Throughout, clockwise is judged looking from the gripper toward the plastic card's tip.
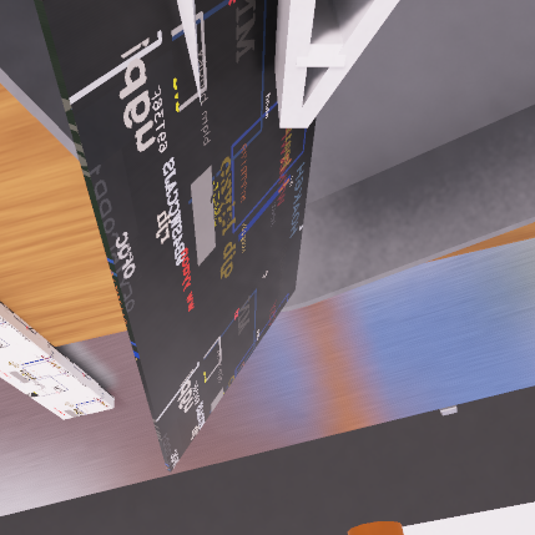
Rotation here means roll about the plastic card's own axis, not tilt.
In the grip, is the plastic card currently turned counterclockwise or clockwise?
clockwise

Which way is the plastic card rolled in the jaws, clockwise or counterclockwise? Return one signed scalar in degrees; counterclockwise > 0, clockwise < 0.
-30
